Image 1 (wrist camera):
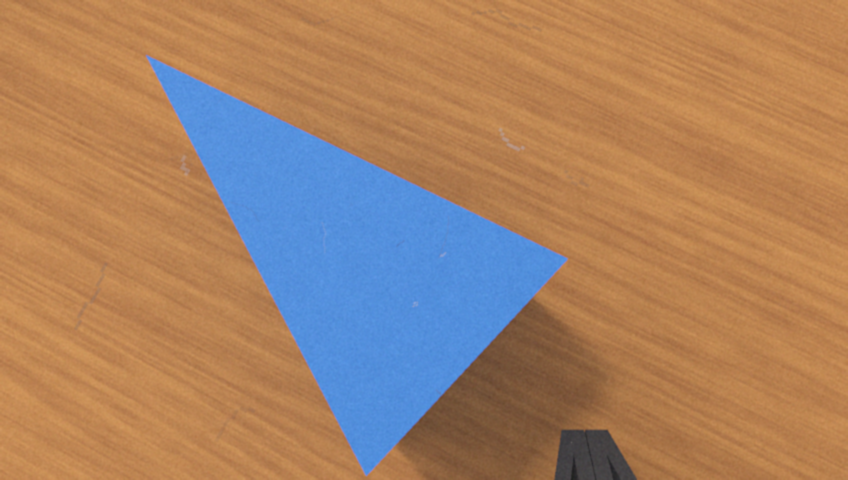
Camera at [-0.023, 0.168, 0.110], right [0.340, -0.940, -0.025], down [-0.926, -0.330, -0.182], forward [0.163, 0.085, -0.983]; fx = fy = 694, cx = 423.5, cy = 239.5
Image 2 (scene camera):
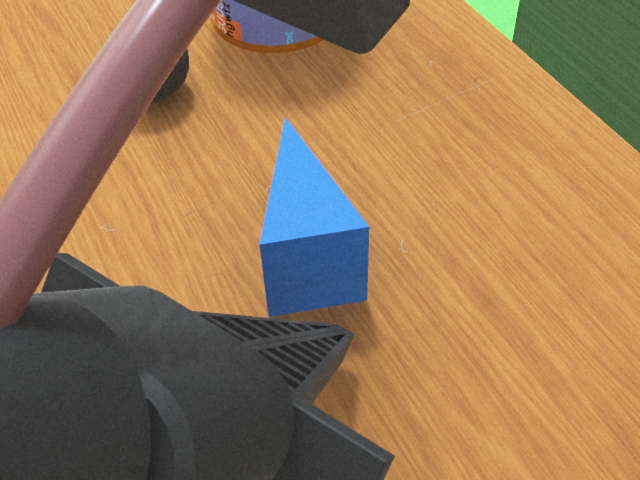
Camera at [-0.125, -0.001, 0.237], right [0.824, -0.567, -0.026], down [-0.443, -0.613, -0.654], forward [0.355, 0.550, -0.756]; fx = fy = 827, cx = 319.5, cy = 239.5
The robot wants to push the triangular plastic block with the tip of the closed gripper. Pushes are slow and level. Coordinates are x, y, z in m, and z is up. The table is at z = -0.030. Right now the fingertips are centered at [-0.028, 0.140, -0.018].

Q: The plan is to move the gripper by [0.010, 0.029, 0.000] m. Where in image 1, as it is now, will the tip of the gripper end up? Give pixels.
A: [446, 342]

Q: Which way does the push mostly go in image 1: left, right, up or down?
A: left

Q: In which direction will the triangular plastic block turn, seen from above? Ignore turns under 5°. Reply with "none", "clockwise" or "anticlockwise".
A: none

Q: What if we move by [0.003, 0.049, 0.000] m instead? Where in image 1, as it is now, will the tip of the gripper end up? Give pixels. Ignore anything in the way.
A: [330, 339]

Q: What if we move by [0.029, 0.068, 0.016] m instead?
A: [267, 151]

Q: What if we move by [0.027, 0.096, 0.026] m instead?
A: [87, 88]

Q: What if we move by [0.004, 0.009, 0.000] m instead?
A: [540, 412]
